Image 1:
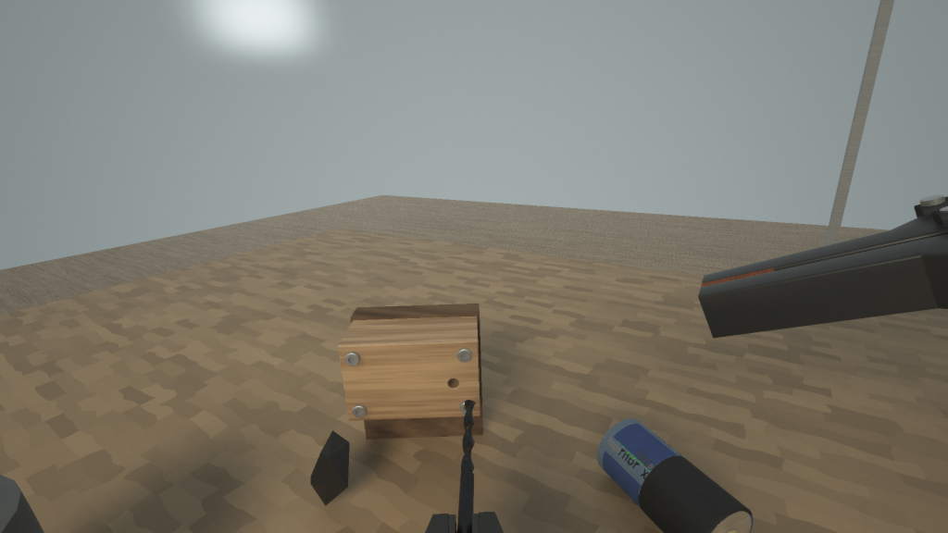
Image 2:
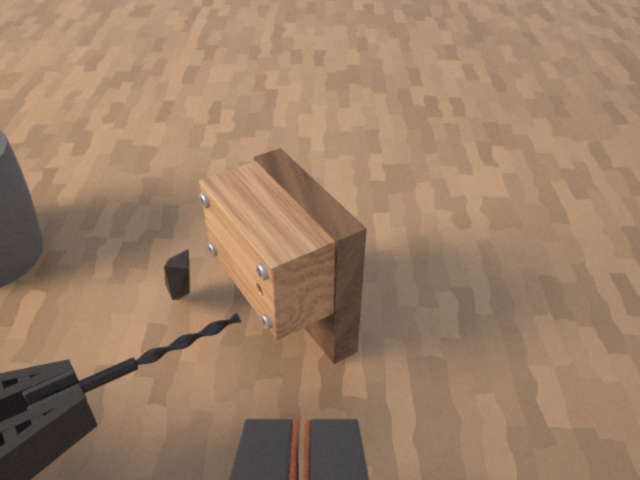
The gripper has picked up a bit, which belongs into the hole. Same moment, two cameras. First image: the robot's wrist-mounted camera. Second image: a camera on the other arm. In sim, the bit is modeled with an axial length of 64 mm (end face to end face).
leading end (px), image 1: (470, 402)
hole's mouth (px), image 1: (453, 384)
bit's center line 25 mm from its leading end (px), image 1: (468, 449)
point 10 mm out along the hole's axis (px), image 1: (452, 398)
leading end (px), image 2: (238, 317)
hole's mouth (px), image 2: (259, 290)
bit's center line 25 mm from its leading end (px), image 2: (167, 349)
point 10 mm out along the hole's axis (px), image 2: (233, 301)
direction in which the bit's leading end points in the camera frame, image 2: [0.86, -0.36, 0.36]
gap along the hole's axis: 12 mm
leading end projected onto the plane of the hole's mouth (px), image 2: (269, 303)
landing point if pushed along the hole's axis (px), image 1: (470, 384)
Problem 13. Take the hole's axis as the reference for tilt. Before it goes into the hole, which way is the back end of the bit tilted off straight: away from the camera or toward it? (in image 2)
The back end is tilted 2.3° away from the camera.
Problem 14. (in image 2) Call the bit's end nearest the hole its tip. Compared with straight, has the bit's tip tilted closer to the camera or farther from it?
Closer to the camera.
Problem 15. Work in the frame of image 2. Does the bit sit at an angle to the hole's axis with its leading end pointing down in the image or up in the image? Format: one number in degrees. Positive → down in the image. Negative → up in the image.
+0.3
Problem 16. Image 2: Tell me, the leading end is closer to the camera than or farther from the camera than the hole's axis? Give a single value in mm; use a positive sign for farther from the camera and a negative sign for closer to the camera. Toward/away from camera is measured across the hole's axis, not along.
-4
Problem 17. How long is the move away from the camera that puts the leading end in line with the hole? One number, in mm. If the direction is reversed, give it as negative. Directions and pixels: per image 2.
+4
